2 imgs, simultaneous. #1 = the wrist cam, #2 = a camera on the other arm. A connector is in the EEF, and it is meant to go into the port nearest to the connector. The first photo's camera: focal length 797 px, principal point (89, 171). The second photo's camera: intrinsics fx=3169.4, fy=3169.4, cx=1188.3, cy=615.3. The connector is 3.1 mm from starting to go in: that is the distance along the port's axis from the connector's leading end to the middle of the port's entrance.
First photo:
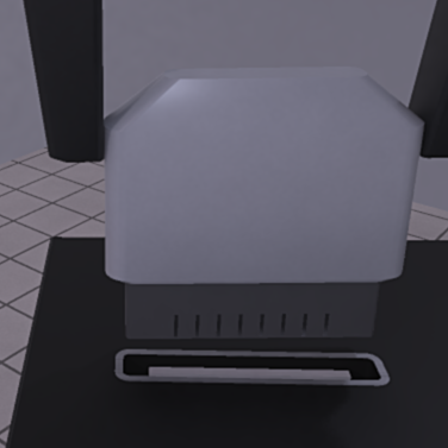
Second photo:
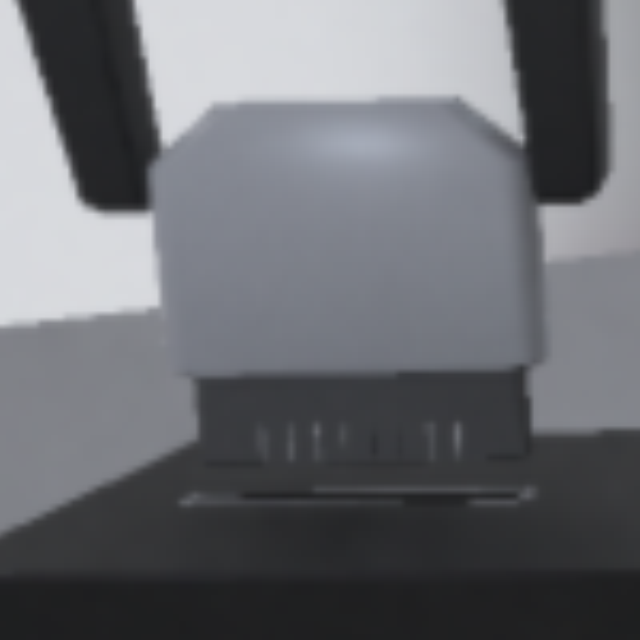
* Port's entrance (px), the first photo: (249, 366)
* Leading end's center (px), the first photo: (247, 330)
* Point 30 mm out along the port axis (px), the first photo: (263, 158)
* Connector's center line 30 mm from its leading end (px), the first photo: (261, 122)
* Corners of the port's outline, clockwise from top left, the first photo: (123, 353), (372, 358), (382, 381), (122, 376)
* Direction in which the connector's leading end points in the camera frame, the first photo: [0.02, 0.92, 0.38]
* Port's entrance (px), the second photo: (357, 497)
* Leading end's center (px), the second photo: (368, 460)
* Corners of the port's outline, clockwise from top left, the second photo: (185, 504), (203, 494), (527, 491), (514, 500)
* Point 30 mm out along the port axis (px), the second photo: (331, 199)
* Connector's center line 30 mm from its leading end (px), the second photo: (342, 163)
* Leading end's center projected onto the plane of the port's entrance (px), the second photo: (371, 489)
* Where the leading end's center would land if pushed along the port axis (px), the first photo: (245, 349)
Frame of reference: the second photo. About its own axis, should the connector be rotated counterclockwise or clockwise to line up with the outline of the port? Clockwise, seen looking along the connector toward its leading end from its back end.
Clockwise
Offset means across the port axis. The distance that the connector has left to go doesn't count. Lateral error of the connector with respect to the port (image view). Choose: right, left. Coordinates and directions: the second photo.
Right
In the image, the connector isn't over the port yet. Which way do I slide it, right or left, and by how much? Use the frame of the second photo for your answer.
Left, 1.4 mm
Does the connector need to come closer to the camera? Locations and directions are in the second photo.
Yes.
